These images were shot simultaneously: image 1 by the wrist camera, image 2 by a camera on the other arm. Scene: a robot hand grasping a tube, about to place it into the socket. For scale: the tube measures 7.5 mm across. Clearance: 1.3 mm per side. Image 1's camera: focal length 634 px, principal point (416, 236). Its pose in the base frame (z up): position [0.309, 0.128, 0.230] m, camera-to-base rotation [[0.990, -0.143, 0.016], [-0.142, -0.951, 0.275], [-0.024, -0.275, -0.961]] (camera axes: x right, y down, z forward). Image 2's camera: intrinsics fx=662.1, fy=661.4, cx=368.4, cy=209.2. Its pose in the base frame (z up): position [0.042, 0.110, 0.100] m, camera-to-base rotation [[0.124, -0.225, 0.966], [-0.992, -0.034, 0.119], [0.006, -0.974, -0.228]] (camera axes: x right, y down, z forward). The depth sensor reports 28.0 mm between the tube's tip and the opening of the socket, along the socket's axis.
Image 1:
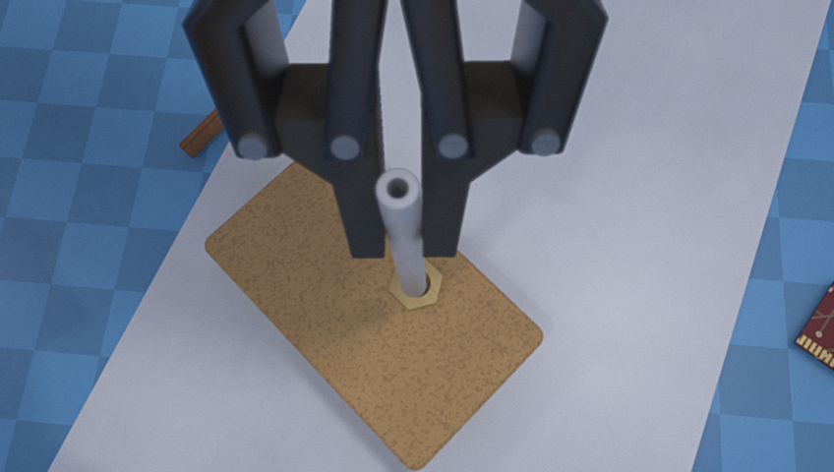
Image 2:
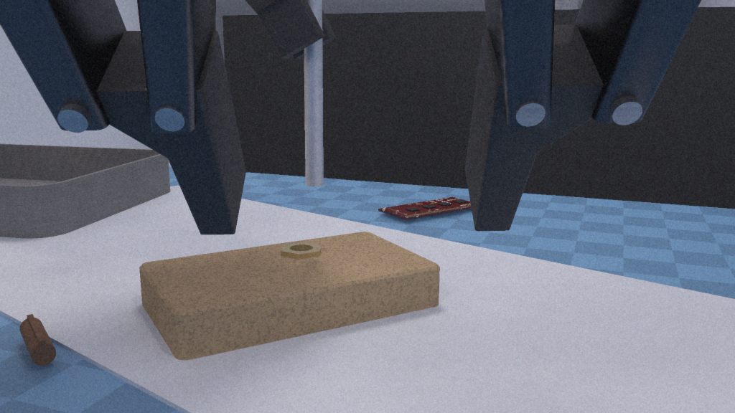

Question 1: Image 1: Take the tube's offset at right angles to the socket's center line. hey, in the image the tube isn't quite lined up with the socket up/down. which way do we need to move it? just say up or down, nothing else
up
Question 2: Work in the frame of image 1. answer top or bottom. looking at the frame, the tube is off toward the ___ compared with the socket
bottom
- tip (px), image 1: (413, 285)
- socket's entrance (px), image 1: (416, 283)
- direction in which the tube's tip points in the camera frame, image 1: [0.03, 0.27, 0.96]
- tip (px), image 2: (314, 184)
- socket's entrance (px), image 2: (301, 247)
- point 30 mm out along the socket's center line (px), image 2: (300, 179)
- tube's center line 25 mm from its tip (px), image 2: (313, 124)
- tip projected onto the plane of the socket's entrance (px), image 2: (315, 249)
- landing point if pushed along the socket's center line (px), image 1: (415, 301)
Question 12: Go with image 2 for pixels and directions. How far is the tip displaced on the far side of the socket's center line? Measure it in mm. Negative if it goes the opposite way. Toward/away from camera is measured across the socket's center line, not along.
-2
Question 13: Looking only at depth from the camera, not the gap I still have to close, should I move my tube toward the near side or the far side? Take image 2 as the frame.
Toward the far side.
